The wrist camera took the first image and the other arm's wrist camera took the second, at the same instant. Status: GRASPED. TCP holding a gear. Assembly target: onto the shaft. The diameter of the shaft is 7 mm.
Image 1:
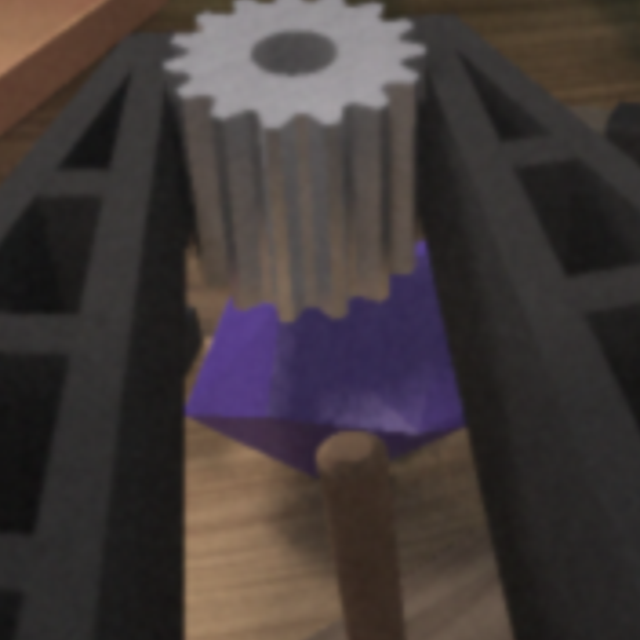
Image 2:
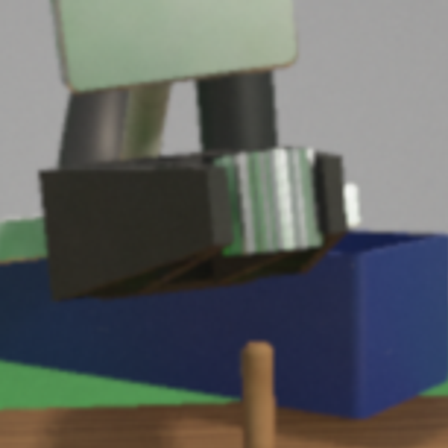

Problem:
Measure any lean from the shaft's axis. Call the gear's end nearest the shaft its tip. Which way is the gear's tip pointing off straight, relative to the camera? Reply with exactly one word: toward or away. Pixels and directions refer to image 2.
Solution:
toward

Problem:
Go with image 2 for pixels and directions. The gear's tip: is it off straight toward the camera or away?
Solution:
Toward, by 6°.

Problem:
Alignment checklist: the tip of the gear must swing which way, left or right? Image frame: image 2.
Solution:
left

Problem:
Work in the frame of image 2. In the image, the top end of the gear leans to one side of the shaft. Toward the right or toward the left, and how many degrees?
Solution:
Toward the left, 5°

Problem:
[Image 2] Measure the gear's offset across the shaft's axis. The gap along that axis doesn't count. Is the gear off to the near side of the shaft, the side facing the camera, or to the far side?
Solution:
near

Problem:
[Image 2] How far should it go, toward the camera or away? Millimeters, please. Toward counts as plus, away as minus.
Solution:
-5.5 mm

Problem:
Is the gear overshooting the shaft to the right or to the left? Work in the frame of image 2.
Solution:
right
